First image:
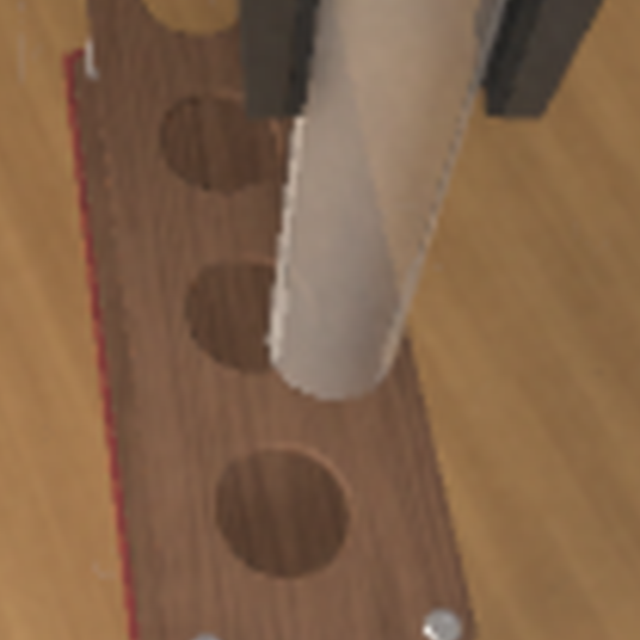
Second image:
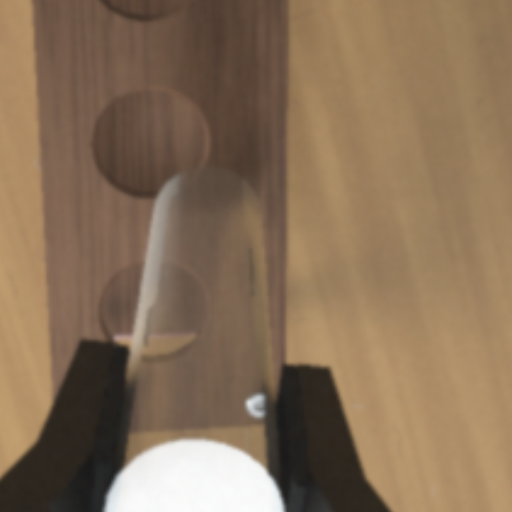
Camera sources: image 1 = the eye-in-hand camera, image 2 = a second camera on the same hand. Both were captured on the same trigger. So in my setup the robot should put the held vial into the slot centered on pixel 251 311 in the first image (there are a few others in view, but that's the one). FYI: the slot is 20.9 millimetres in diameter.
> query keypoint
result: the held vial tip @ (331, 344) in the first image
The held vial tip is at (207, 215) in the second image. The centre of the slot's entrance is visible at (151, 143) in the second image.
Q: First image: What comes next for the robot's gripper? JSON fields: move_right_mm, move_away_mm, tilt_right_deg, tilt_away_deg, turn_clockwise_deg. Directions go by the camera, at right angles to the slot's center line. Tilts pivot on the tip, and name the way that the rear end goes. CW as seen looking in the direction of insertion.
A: {"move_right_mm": -14.1, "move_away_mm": 5.7, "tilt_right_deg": 5, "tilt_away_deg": 2, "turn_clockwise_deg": 0}
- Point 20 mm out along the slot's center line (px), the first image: (269, 251)
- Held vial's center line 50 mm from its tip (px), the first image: (369, 168)
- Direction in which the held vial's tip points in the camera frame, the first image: [0.00, 0.45, 0.89]
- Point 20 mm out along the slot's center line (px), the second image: (155, 179)
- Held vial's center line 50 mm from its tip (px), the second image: (202, 335)
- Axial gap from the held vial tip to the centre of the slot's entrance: 9 mm
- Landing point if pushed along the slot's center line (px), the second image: (203, 198)
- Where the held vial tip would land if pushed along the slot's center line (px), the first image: (320, 368)
